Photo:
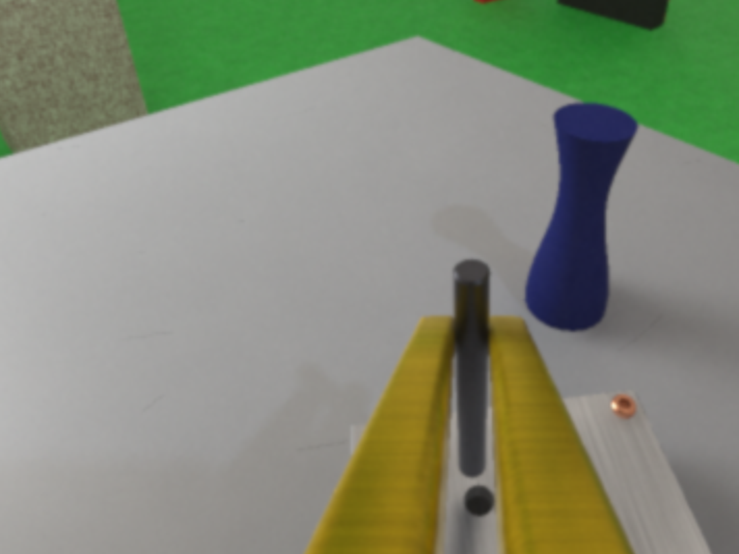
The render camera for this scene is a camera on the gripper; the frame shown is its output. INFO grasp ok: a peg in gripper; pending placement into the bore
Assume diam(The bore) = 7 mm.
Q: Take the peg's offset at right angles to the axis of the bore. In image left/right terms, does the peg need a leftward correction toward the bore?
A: No
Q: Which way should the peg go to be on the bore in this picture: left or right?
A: right
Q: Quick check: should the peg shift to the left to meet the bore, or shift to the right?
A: It should shift to the right.
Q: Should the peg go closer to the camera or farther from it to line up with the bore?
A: Closer
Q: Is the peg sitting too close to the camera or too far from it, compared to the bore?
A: Too far
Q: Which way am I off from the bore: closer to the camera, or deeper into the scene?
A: Deeper into the scene.
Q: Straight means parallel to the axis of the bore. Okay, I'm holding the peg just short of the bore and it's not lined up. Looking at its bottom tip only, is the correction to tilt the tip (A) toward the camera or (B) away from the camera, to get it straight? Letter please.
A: A
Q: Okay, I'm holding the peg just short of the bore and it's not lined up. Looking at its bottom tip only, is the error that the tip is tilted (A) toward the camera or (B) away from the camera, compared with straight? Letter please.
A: B
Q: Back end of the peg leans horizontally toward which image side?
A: Left
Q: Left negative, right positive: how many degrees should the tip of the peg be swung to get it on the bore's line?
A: -2°
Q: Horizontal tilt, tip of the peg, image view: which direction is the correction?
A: Left
